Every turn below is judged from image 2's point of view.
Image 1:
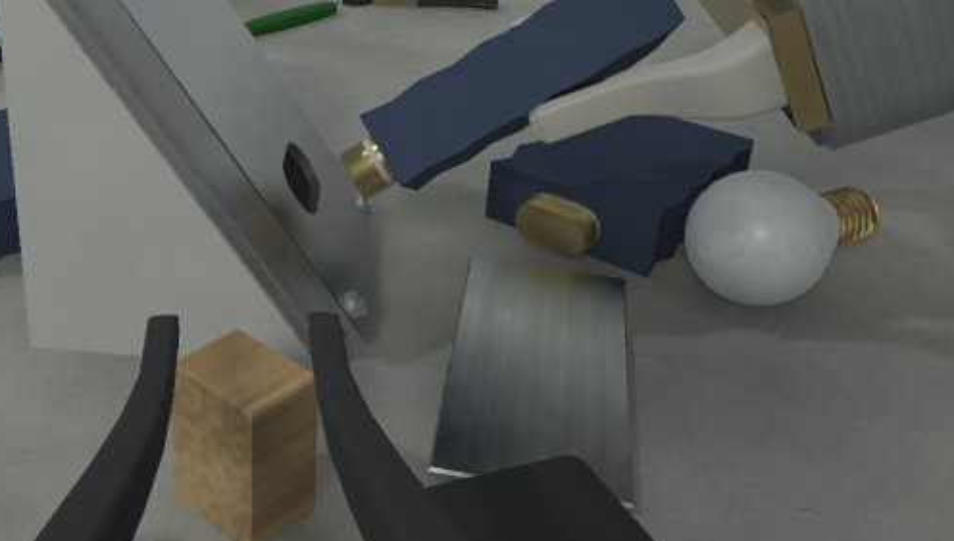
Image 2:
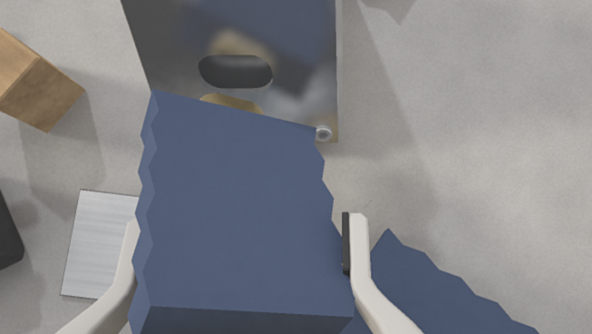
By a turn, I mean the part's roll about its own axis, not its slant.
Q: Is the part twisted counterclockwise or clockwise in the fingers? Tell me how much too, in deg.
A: Clockwise, 26°
